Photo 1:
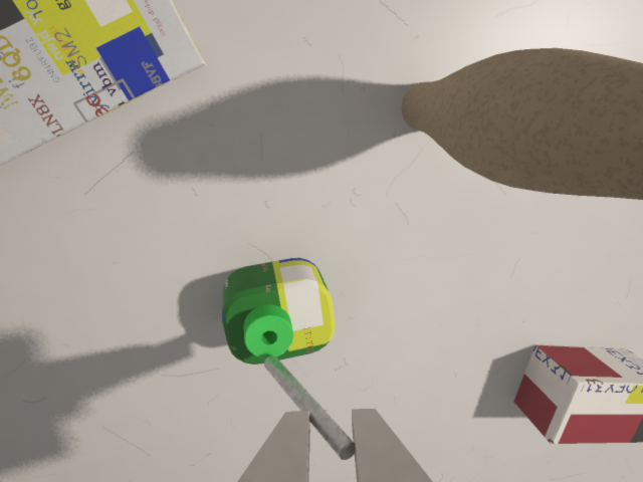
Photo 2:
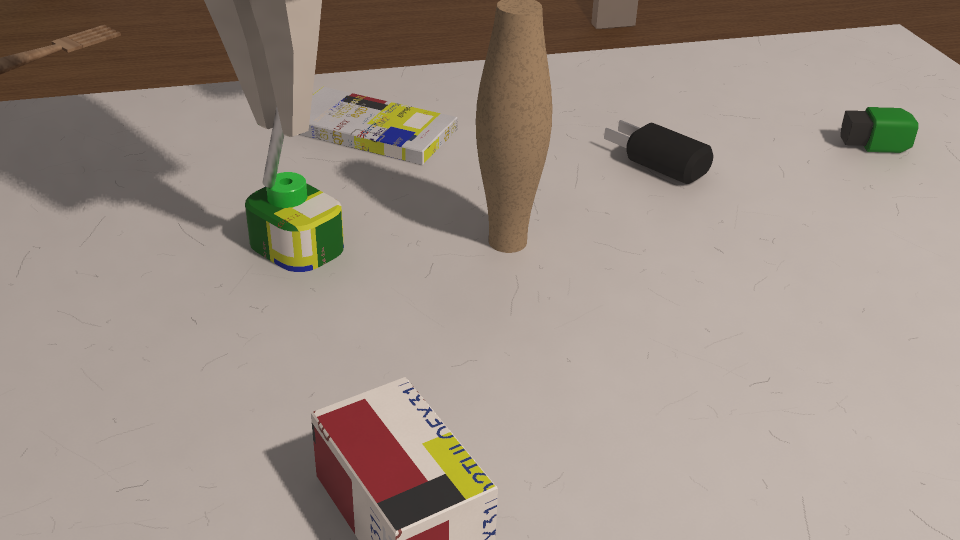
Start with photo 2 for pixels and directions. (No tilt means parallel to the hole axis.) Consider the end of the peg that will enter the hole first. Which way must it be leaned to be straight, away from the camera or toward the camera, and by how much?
Toward the camera, 17.2°
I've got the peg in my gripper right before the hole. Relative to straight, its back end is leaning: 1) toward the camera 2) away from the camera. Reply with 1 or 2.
1
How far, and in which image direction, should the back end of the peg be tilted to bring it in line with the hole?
11.5° to the left
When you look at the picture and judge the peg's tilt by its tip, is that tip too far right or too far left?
The tip is too far left.
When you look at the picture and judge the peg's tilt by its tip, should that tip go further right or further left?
The tip should go further right.
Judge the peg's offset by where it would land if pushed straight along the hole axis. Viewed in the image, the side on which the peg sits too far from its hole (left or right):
Left
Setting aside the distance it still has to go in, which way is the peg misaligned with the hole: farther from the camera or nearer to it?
Nearer
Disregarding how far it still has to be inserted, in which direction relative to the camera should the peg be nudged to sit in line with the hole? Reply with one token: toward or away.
away
